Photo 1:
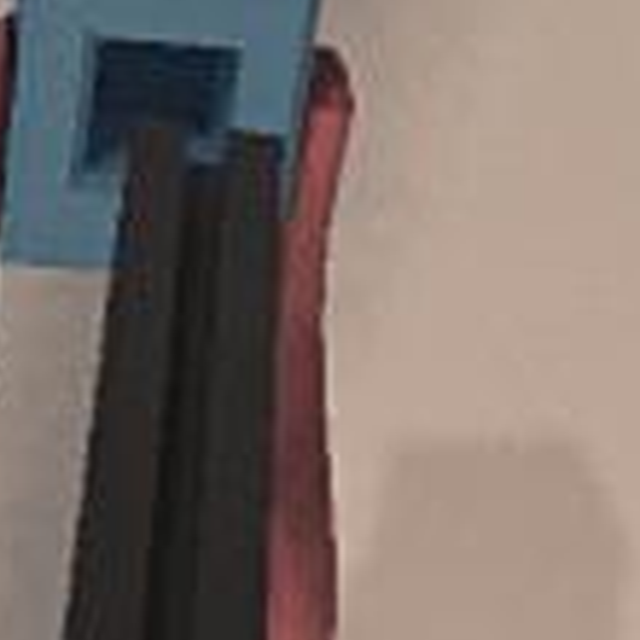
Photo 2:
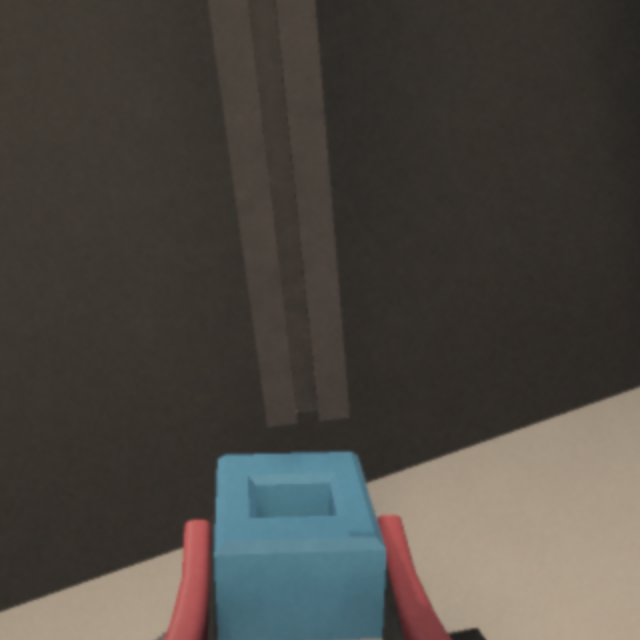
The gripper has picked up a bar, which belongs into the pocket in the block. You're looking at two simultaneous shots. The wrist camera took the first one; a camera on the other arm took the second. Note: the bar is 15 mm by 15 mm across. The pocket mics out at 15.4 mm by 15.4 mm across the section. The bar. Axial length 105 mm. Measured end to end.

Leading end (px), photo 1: (197, 191)
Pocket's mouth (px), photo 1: (163, 117)
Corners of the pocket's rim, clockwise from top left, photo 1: (99, 41), (244, 54), (224, 189), (83, 178)
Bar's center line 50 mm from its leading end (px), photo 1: (172, 481)
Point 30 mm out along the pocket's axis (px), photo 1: (185, 236)
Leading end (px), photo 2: (305, 403)
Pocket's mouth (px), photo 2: (295, 494)
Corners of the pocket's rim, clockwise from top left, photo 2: (255, 478), (329, 476), (338, 511), (257, 513)
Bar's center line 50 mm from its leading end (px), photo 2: (275, 126)
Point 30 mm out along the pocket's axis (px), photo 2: (295, 348)
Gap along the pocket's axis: 19.2 mm
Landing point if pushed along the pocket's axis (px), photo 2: (305, 493)
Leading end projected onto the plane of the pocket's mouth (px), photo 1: (182, 117)
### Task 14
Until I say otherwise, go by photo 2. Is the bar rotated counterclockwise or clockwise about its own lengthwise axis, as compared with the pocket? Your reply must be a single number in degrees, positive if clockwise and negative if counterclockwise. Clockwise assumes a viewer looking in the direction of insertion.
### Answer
1
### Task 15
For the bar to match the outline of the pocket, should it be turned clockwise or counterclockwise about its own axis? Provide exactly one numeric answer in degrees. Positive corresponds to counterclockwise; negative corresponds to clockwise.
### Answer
1
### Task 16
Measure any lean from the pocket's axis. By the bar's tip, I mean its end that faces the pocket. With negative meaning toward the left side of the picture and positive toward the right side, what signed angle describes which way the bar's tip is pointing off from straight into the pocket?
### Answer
+6°
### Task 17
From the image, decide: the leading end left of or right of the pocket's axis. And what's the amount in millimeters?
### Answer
Right, 2.0 mm
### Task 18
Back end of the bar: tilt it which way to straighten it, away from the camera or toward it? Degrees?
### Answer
Away from the camera, 7°
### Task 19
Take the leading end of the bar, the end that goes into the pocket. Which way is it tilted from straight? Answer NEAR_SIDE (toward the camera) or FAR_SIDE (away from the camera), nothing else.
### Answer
FAR_SIDE
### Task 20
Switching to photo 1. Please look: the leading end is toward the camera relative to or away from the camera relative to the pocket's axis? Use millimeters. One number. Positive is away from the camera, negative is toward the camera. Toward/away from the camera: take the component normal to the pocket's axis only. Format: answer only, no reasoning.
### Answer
0.5
